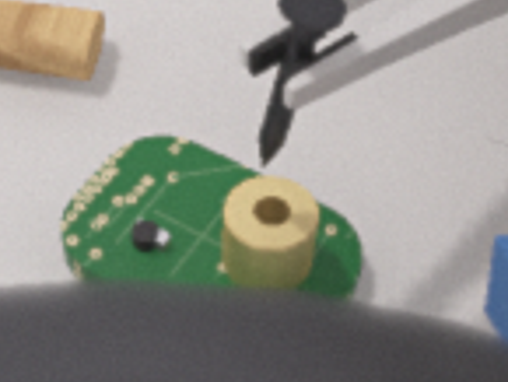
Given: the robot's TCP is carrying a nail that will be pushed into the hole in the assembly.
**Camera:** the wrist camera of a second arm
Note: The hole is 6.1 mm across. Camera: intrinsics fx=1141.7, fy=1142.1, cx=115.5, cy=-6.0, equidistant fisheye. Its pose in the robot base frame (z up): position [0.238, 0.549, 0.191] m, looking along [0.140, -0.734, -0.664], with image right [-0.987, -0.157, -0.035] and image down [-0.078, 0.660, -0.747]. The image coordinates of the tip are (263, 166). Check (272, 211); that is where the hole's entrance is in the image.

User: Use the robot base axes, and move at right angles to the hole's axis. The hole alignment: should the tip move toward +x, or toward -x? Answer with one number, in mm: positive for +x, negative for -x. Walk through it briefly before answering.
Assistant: Move to the right ≈ 2.1 mm, along [-1.00, 0.01, 0.00]
Move away from the viewer ≈ -2.2 mm, along [-0.01, -1.00, 0.00]
x: 2.1 × -1.0 + -2.2 × -0.01 = -2.1 mm
Final answer: -2.1
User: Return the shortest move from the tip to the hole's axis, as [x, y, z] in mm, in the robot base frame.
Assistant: [-2.1, 2.3, 0.0]
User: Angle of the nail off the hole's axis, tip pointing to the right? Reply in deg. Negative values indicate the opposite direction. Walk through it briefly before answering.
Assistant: Tip at (263, 166)
30 mm back along its center line: (306, 25)
If it were straight, that would be at (275, 25)
The difference has a component of 30.7 px to the right
At about 7.3 px/mm, that's 30.7 / 7.3 = 4.2 mm
Its upper end leans asin(4.2 / 30) = 8° that way, so its tip points to the left
Final answer: -8
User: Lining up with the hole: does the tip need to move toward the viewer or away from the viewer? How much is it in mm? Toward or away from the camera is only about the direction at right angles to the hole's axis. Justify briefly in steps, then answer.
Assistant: Tip at (263, 166), hole at (272, 211)
Gap along the axis ≈ 8.1 mm
Pushed straight in, it lands at (260, 198)
Its miss has a component of 11.0 px away from the viewer
Scale that way ≈ 4.92 px/mm
Offset = 11.0 / 4.92 = 2.2 mm
Final answer: 2.2 mm toward
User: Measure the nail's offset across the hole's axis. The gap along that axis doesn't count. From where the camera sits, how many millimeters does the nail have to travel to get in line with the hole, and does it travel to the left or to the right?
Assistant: 2.1 mm, to the right
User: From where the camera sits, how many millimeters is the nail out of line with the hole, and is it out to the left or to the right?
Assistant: 2.1 mm, to the left
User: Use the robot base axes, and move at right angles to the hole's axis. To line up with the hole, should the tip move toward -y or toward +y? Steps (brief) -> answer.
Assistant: Move to the right ≈ 2.1 mm, along [-1.00, 0.01, 0.00]
Move away from the viewer ≈ -2.2 mm, along [-0.01, -1.00, 0.00]
y: 2.1 × 0.01 + -2.2 × -1.0 = 2.2 mm
Final answer: +y
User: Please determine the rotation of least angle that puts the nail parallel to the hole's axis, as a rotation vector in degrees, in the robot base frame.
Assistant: [-1, 8, 0]
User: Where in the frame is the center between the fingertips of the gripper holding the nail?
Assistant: (265, 76)
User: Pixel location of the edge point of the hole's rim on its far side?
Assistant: (273, 196)
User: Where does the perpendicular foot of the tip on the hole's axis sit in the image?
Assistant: (275, 179)
